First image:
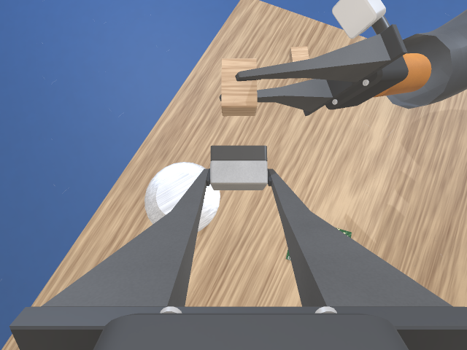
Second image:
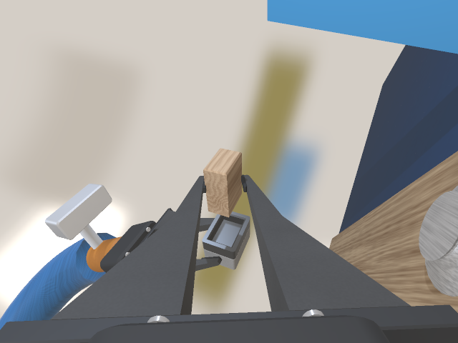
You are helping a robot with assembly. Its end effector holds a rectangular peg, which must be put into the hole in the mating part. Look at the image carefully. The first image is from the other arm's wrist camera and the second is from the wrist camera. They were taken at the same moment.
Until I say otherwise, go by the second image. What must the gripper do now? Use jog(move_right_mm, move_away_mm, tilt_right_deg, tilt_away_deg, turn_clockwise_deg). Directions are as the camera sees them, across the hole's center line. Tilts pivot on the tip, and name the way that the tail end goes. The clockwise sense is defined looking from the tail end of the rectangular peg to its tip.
jog(-0.2, 0.7, 0, 0, 0)

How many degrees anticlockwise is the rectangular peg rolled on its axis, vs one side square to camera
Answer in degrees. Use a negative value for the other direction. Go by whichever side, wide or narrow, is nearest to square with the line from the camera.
-26

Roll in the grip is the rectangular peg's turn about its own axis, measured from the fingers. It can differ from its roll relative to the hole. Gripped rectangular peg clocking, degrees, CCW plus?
-25°
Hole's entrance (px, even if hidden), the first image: [238, 151]
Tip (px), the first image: [239, 112]
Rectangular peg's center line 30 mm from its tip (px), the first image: [238, 72]
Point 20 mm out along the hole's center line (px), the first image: [238, 123]
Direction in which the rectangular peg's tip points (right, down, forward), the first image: [0.00, 0.98, -0.21]
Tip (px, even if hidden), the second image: [225, 202]
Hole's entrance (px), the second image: [227, 228]
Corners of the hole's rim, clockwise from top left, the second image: [223, 212], [244, 218], [231, 246], [208, 238]
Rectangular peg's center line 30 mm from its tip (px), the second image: [223, 168]
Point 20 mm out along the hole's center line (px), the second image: [225, 210]
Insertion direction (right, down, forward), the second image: [0.04, 0.77, 0.63]
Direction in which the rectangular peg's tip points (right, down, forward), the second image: [0.04, 0.77, 0.63]
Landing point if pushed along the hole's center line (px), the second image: [227, 229]
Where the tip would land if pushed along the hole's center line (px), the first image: [239, 151]
